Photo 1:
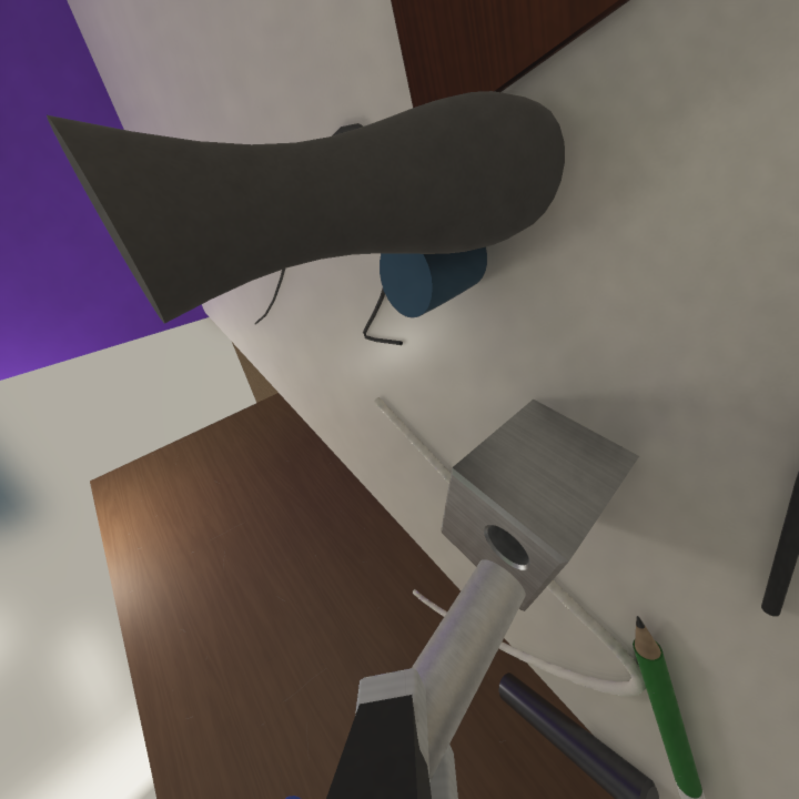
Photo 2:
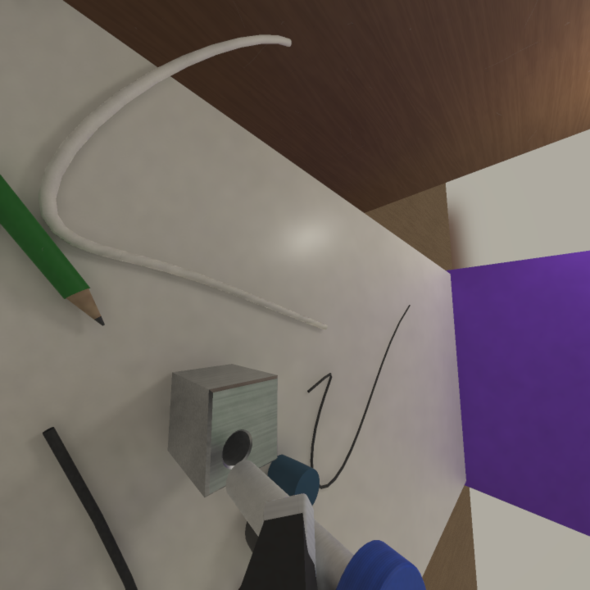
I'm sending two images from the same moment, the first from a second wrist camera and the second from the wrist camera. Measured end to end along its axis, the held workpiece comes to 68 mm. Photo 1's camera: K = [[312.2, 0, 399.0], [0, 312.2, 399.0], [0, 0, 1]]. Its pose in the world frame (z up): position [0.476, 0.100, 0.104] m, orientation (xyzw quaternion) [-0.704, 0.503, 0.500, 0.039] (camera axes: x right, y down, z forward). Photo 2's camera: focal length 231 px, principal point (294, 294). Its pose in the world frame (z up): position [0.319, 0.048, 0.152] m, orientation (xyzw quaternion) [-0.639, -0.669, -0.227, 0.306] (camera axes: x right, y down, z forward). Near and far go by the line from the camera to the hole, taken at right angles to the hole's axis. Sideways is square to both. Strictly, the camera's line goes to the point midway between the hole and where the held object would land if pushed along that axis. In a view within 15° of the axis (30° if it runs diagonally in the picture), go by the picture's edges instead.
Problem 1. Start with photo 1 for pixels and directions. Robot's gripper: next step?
Swing the held workpiece's tail end 7 degrees left and 2 degrees to the near side, pivoting on its tip. Shift the held workpiece 0.42 cm left and 0.61 cm to the far side. Then slide it straight in.
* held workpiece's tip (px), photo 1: (501, 578)
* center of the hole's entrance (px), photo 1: (505, 547)
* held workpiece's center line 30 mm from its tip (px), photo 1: (435, 692)
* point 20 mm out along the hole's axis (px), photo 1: (464, 596)
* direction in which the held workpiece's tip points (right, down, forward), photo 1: [0.66, -0.54, 0.53]
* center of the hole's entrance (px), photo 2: (237, 448)
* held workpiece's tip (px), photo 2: (241, 478)
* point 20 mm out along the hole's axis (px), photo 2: (263, 468)
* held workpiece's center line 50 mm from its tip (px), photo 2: (329, 577)
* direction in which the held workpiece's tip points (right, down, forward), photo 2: [-0.61, 0.14, 0.78]
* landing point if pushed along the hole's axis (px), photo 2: (228, 466)
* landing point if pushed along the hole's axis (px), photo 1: (523, 550)

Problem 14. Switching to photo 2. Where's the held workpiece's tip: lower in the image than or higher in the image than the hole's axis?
lower

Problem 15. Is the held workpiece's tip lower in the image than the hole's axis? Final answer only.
yes
